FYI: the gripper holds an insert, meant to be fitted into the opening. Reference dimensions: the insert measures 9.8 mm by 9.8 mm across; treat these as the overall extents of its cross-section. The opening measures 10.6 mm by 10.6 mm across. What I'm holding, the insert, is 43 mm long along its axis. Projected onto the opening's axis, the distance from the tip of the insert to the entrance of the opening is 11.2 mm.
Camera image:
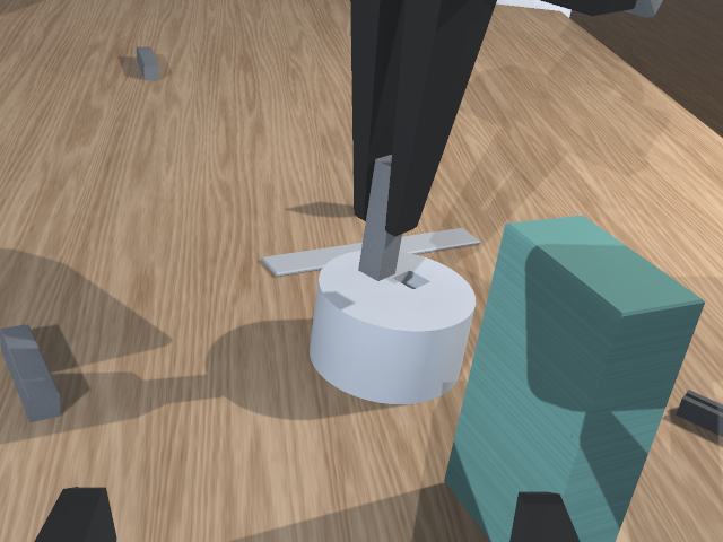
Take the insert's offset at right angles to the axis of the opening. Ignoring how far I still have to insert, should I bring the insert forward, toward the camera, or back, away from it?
I should bring it back.
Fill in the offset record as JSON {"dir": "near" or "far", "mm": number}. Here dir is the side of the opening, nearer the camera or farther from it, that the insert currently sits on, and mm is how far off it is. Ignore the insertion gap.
{"dir": "near", "mm": 19.2}
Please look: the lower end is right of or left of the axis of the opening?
left
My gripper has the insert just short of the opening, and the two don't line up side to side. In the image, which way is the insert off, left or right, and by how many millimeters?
Left, 13.1 mm
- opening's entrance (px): [411, 279]
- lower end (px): [376, 271]
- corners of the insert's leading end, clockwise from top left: [357, 270], [375, 262], [395, 273], [378, 281]
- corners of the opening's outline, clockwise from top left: [392, 277], [409, 270], [430, 281], [413, 289]
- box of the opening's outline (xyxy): [392, 270, 430, 289]
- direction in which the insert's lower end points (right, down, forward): [-0.13, 0.87, 0.48]
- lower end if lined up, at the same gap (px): [416, 254]
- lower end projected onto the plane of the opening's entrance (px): [372, 298]
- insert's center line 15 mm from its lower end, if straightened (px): [383, 234]
